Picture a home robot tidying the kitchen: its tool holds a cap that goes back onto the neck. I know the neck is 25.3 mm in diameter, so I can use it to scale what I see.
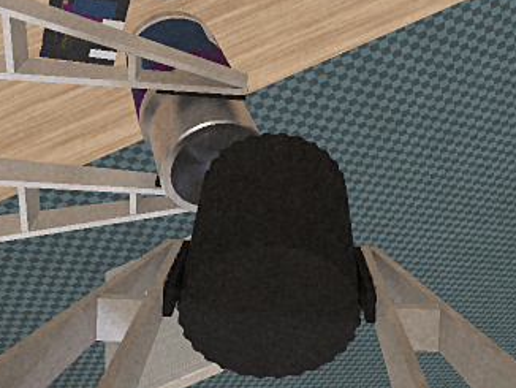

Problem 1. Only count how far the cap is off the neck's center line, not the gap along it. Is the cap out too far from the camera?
Yes
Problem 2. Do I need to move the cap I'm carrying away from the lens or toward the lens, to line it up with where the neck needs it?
I need to move it toward the lens.
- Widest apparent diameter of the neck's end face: 108 px
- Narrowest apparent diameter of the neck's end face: 84 px
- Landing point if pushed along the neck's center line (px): (258,160)
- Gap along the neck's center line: 12 mm
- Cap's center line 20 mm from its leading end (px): (271,263)
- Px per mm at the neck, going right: 4.5
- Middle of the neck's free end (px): (215,169)
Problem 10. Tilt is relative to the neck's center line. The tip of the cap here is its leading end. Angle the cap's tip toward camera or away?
toward
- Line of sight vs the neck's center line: 38 degrees
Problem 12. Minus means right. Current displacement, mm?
-10 mm
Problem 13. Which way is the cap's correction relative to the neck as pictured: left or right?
Left
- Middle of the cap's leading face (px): (274,193)
